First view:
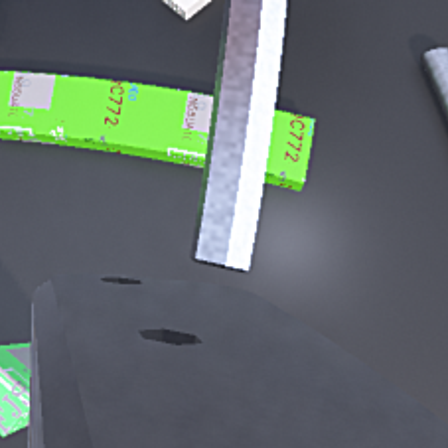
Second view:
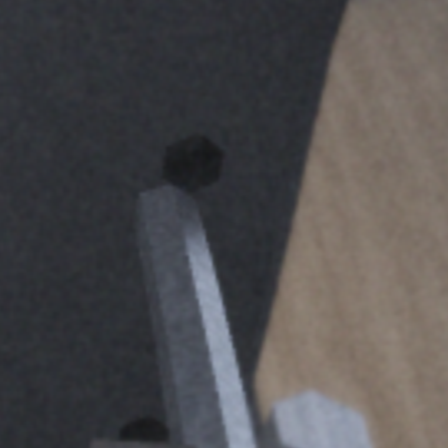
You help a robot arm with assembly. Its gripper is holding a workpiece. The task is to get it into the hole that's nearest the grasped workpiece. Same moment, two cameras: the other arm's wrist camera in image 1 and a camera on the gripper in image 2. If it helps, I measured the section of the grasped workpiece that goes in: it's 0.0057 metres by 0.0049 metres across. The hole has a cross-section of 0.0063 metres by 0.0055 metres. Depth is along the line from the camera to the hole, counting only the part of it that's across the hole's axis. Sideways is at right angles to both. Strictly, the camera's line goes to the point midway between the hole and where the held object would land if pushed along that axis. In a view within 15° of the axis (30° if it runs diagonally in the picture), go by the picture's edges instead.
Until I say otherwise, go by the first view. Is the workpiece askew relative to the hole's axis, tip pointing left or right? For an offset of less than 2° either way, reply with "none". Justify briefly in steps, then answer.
Tip at (218, 266)
20 mm back along its center line: (248, 61)
If it were straight, that would be at (231, 54)
The difference has a component of 17.9 px right
At about 11.45 px/mm, that's 17.9 / 11.45 = 1.6 mm
Its back end leans asin(1.6 / 20) = 5° that way, so its tip points left
Answer: Left
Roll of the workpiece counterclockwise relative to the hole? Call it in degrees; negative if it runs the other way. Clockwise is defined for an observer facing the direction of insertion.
-3
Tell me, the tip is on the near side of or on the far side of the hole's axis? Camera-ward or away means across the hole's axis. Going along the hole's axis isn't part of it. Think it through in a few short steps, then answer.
The first view: tip at (218, 266), hole at (170, 336)
The second view: tip at (164, 209), hole at (193, 163)
Let g be the gap along the axis, d the offset away from the first view's camera, and s the offset to the right in the first view
s ≈ 3.7 mm
In the first view it looks 7.1 mm out along the axis: 0.98 g + 0.22 d - 0.01 s = 7.1
In the second view it looks -4.1 mm across the axis (right is positive): -0.74 d - 0.67 s = -4.1
Solving: g = 6.8 mm, d = 2.2 mm
Answer: Far side
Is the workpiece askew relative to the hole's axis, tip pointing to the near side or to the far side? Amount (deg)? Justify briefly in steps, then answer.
If it were straight, the workpiece would be seen about 84° from end-on
It's seen about 89° from end-on
Its back end leans 89 - 84 = 5° to the far side, so its tip points to the near side
Answer: Near side, 5°
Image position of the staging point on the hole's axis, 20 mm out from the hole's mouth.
(185, 118)
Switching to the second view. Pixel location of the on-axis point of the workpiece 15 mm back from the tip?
(187, 314)
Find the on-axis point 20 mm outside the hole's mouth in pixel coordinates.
(255, 282)
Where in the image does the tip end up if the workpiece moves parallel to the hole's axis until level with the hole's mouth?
(147, 172)
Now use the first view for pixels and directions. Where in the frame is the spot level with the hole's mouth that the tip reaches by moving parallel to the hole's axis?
(210, 337)
